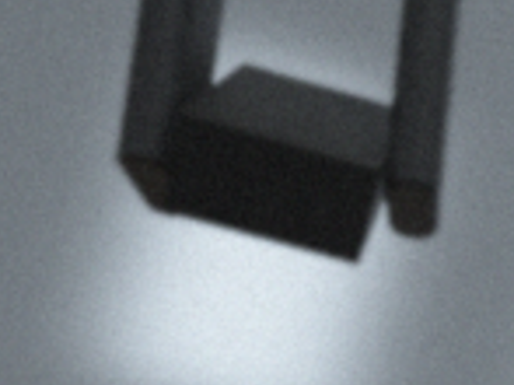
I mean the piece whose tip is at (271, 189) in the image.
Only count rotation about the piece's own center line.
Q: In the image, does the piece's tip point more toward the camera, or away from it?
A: toward
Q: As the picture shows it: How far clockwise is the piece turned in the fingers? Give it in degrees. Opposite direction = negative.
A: 10.7
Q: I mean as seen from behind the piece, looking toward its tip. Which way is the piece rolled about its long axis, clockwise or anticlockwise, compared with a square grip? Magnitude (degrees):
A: anticlockwise, 10.7°
